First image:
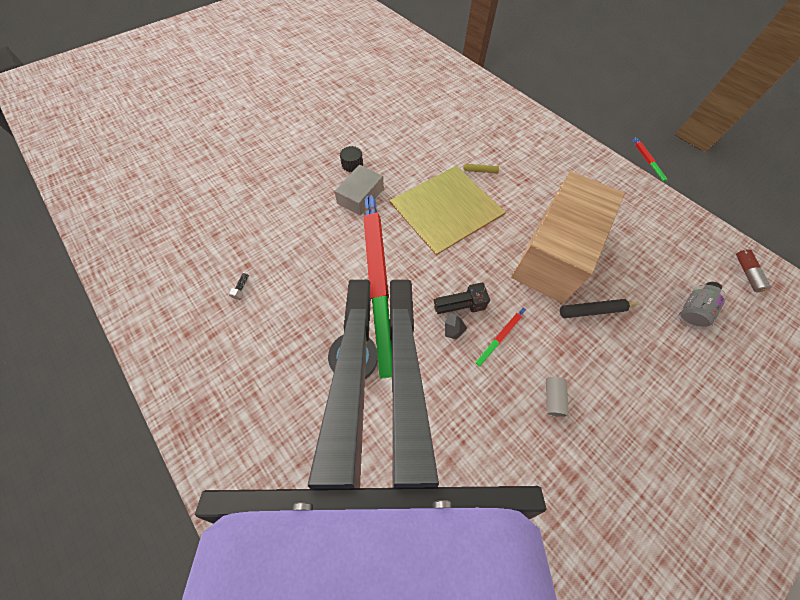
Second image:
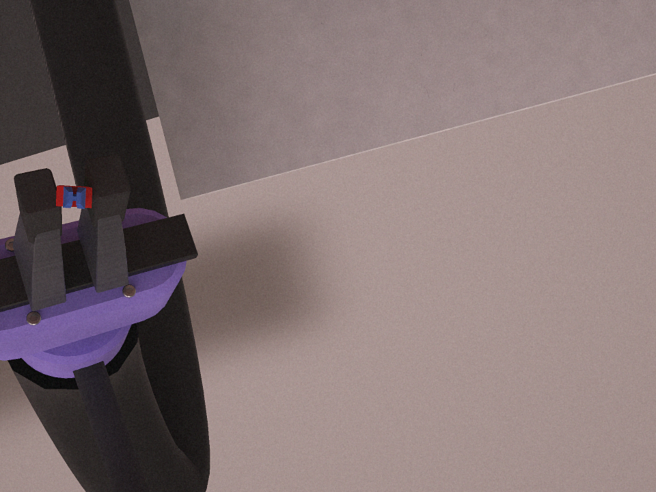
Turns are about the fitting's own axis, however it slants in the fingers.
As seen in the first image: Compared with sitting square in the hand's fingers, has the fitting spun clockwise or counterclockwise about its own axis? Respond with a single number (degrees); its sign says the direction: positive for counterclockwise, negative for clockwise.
16.7
